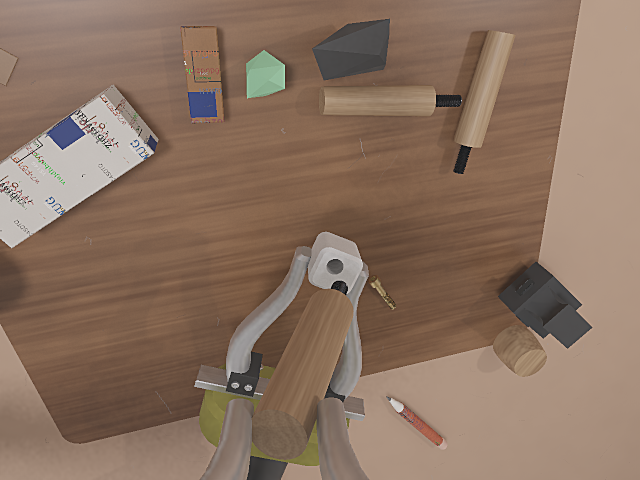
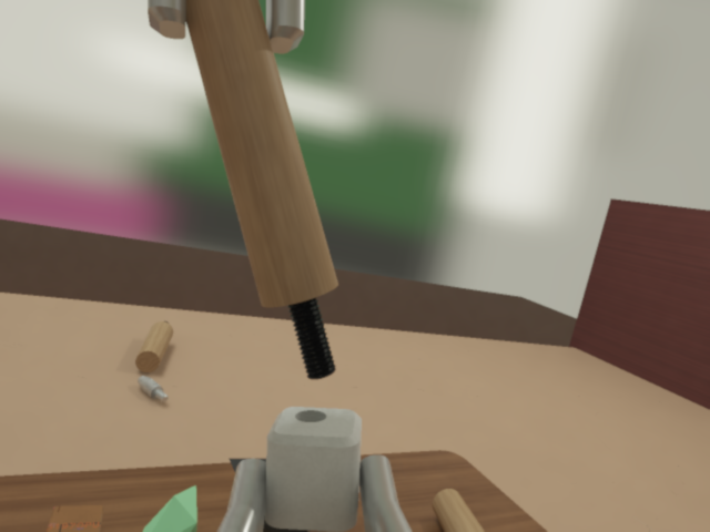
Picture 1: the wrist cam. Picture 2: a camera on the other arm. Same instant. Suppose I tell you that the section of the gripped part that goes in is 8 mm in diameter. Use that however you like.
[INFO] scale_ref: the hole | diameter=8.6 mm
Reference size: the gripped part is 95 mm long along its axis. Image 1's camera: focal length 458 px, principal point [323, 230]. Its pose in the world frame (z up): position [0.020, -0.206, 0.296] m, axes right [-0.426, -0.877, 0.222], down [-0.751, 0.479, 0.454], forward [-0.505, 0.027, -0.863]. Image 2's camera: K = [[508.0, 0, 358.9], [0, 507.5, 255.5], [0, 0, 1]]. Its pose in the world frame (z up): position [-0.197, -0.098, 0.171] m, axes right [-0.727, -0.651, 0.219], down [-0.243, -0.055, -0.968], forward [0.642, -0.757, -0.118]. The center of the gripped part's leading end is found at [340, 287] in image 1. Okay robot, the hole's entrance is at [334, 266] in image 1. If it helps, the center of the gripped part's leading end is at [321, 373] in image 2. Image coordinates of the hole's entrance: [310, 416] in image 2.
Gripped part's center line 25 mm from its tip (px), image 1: [329, 313]
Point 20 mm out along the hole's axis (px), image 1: [339, 285]
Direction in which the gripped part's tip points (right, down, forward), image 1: [0.22, -0.32, 0.92]
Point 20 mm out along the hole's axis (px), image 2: [312, 343]
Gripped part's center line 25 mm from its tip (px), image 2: [297, 282]
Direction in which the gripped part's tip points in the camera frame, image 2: [0.24, 0.96, 0.15]
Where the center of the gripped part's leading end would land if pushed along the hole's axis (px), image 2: [320, 422]
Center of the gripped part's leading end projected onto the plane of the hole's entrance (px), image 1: [337, 275]
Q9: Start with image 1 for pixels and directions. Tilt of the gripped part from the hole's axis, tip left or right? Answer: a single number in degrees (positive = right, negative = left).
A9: +16
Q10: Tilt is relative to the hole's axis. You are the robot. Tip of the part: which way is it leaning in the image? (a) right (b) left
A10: a
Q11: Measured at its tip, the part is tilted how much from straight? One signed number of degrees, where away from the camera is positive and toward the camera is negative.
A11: +5°
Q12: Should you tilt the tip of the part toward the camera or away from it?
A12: toward
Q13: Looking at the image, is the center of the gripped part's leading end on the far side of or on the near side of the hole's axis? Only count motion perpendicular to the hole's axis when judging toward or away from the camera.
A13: Far side
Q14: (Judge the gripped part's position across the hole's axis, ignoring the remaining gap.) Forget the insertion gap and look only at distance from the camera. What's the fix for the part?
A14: Move it toward the camera.
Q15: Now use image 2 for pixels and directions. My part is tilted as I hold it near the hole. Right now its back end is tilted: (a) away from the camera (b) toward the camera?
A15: b
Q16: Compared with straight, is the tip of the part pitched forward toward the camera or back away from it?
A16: The tip is pitched back away from the camera.
